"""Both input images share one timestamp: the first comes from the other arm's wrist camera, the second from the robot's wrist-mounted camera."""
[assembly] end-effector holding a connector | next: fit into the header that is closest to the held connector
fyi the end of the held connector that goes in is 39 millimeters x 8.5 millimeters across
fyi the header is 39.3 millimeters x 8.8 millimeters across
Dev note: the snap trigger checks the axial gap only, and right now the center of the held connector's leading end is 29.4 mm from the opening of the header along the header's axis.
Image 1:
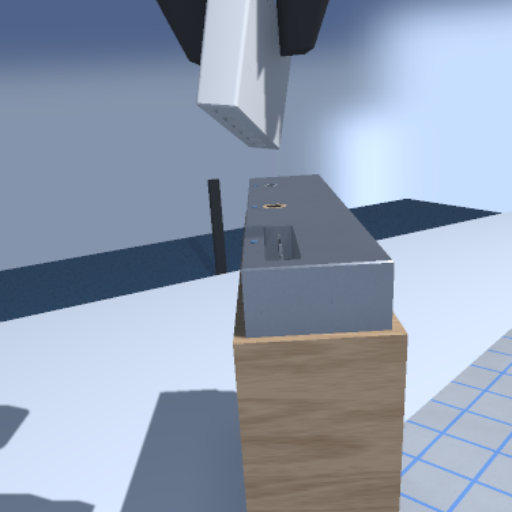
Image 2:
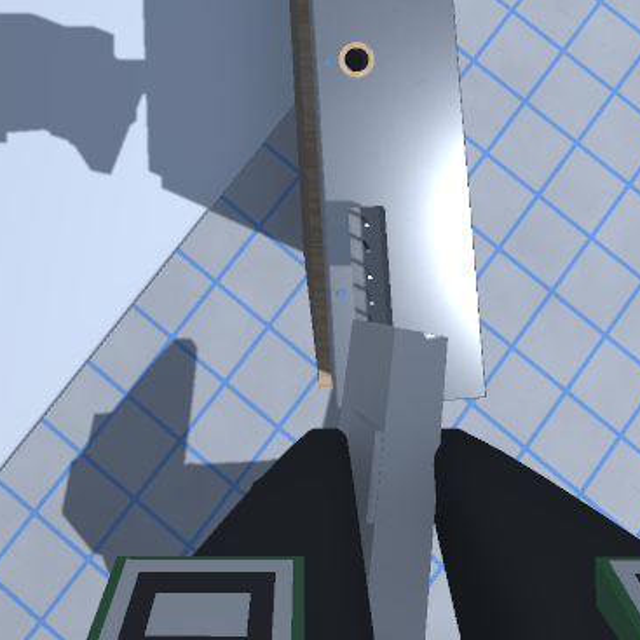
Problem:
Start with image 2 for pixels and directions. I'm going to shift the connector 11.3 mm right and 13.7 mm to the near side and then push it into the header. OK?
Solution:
Not yet. Swing the connector's rear end 14 deg left and 11 deg to the far side, pivoting on its leading end. Twist it 15 deg counterclockwise, as seen from its rear end. Then make that move, and slide it straight in.
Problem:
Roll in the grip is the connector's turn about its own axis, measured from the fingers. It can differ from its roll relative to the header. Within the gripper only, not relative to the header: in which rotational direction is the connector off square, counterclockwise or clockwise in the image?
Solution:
Clockwise
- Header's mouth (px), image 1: (280, 241)
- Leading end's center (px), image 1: (243, 130)
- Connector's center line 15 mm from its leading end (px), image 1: (251, 59)
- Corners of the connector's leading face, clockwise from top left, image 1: (194, 104), (236, 107), (280, 150), (248, 147)
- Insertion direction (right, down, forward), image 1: [0.06, 0.92, 0.39]
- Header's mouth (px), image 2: (372, 292)
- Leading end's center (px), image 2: (359, 436)
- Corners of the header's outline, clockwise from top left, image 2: (348, 207), (384, 205), (396, 378), (359, 381)
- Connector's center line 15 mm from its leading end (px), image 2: (385, 461)
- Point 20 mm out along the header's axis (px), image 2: (385, 324)
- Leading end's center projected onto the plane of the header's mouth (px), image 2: (344, 365)
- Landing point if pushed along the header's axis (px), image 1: (251, 258)
